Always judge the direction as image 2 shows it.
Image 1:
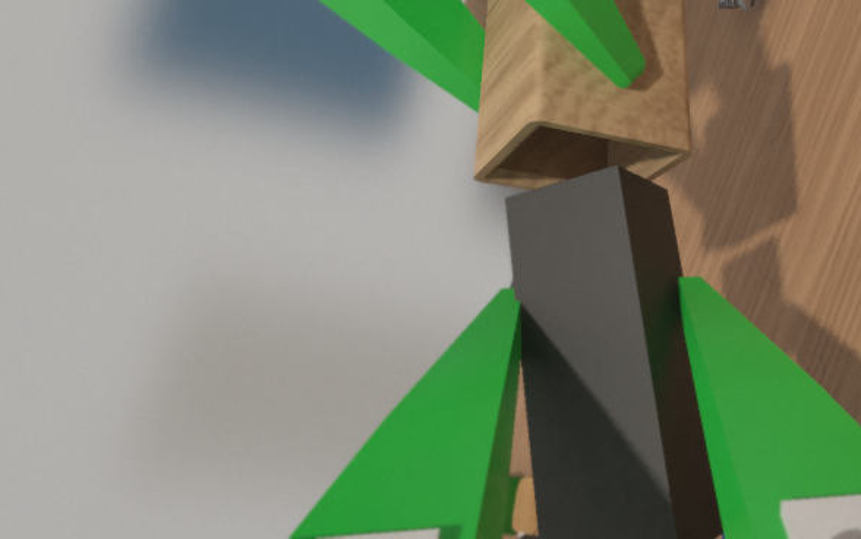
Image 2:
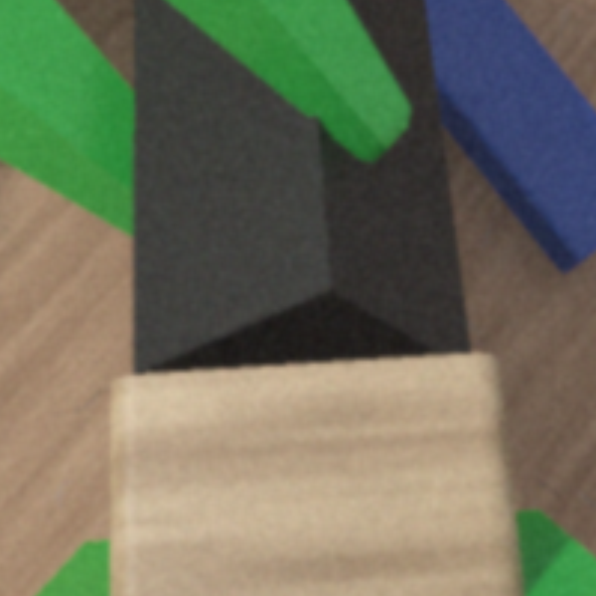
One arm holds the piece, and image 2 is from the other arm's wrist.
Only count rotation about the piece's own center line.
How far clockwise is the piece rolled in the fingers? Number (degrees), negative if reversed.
26
